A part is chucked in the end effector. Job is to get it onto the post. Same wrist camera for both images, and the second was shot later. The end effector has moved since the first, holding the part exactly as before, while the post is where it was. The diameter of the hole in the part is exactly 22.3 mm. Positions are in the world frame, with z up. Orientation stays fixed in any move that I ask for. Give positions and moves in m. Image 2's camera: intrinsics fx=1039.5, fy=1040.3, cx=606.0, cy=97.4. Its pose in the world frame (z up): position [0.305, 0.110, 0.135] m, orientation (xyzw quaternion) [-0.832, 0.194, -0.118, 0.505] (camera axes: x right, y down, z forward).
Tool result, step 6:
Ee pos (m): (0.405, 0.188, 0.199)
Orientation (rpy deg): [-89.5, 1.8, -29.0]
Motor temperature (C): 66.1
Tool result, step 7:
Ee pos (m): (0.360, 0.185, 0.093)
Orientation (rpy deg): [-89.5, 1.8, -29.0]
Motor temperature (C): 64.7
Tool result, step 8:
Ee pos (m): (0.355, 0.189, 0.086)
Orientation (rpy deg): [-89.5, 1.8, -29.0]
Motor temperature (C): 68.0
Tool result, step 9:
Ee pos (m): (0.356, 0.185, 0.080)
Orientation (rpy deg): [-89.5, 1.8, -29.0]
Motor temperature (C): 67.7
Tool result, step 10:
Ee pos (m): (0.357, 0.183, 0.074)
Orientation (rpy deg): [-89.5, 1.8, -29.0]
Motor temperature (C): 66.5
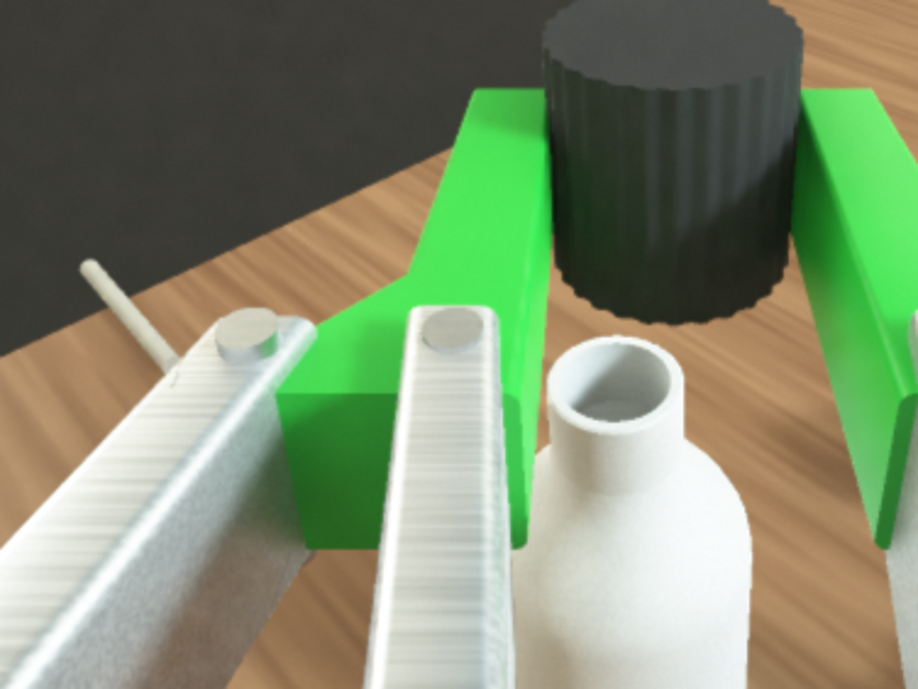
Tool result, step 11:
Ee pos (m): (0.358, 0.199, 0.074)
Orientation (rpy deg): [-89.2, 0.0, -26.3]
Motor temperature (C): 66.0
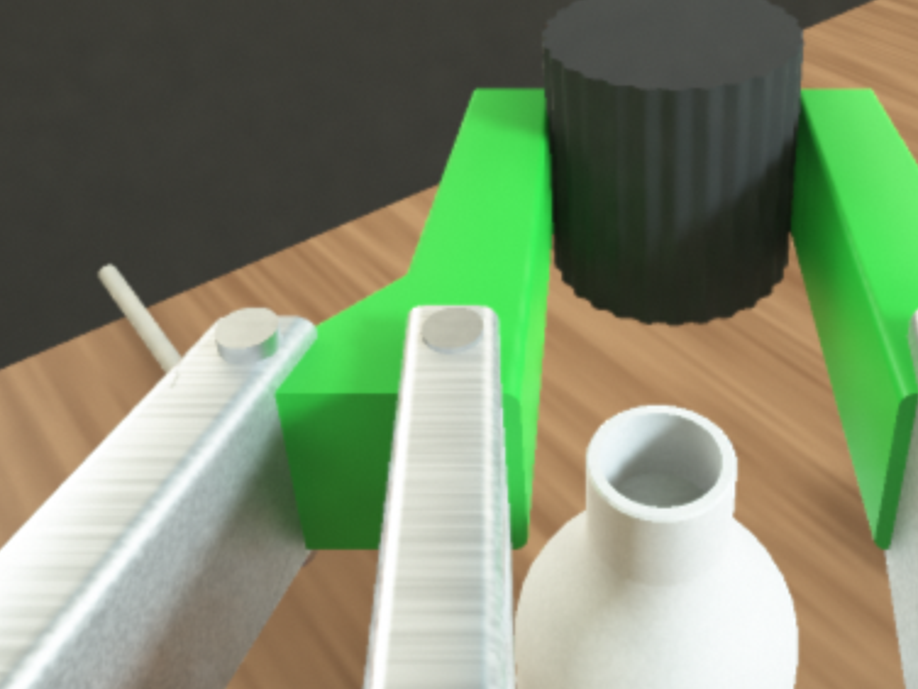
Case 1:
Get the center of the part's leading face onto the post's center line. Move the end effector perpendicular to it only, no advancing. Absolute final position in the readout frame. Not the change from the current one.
(0.358, 0.200, 0.074)

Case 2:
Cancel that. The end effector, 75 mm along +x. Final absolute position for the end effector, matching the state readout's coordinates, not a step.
(0.433, 0.199, 0.074)

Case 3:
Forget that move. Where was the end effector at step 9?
(0.356, 0.185, 0.080)
